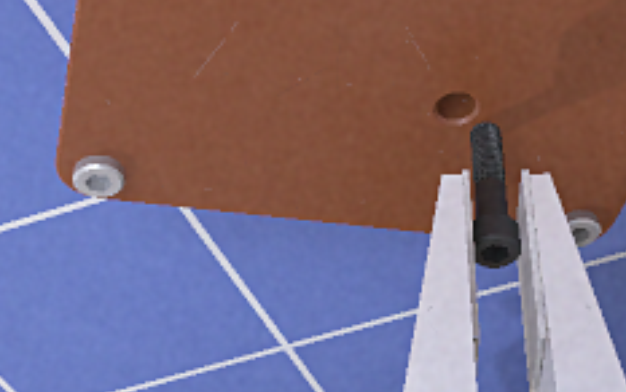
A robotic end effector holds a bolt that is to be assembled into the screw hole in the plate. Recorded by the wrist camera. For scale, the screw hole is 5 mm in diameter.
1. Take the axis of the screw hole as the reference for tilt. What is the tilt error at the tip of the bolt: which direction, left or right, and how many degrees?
Right, 4°
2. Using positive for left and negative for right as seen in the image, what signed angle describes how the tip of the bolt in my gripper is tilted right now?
-4°
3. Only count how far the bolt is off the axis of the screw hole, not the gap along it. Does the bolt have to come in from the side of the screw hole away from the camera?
Yes
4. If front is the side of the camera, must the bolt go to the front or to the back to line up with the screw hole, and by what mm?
To the front, 5 mm.
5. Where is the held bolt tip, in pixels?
[485, 132]
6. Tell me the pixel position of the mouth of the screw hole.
[456, 108]
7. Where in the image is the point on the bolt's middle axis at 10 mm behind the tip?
[490, 191]
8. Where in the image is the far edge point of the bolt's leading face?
[487, 142]
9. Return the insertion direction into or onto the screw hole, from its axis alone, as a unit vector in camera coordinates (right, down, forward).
[-0.10, -0.71, 0.70]
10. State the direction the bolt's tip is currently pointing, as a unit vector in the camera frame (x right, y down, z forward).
[-0.02, -0.71, 0.70]
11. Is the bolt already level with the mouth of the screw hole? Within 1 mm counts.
Yes
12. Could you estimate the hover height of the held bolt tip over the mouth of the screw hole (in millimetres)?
0
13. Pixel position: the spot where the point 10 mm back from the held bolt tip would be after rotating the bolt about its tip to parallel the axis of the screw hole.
[496, 191]
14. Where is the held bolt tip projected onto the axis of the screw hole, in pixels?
[456, 110]
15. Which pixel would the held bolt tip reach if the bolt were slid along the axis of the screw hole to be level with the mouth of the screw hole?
[485, 130]
